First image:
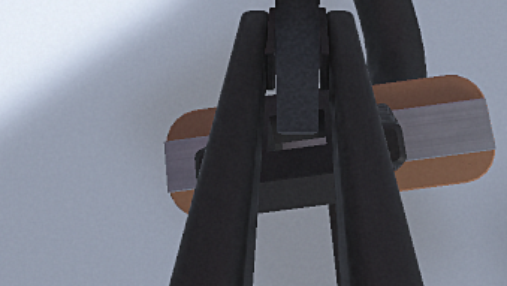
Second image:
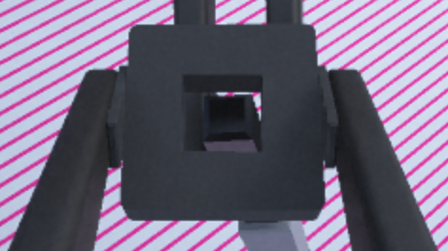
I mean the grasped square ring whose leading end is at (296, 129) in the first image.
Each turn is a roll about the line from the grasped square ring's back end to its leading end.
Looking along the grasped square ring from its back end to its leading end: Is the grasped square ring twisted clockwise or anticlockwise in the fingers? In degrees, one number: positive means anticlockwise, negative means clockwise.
0.0
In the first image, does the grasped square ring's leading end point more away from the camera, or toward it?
Toward
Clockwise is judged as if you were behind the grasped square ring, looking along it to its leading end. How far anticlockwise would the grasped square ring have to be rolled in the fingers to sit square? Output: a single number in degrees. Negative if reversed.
0.0
